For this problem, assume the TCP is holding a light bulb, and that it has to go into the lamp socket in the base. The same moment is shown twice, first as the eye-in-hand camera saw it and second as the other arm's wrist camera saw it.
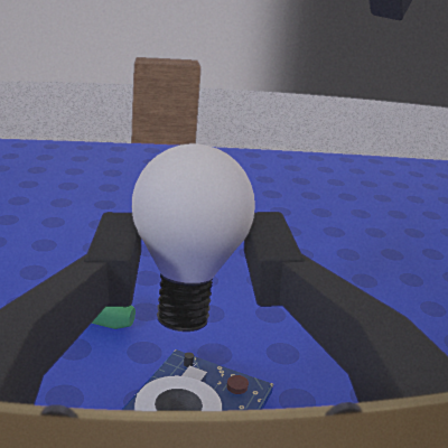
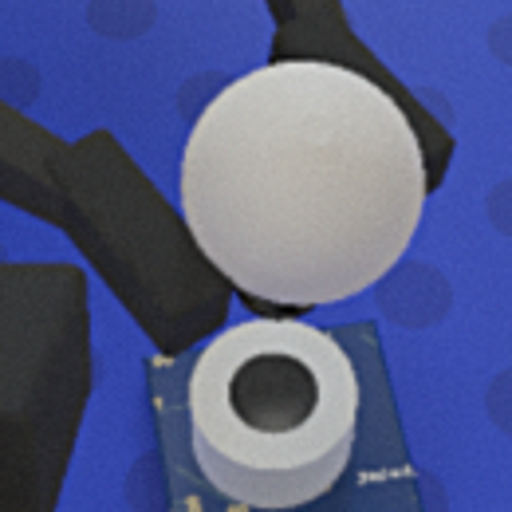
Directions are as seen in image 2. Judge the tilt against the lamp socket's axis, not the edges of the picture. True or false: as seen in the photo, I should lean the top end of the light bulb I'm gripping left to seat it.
True
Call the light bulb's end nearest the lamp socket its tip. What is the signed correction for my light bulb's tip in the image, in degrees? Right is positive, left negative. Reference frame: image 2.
5°
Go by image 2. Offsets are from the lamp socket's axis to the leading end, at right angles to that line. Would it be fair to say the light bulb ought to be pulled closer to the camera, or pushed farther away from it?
pulled
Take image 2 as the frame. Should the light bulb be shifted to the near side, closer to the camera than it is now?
Yes
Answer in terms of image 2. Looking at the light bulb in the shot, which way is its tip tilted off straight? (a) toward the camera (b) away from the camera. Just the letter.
b
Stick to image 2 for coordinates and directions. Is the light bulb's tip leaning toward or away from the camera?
It's leaning away from the camera.
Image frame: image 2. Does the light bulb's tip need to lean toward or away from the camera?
It needs to lean toward the camera.
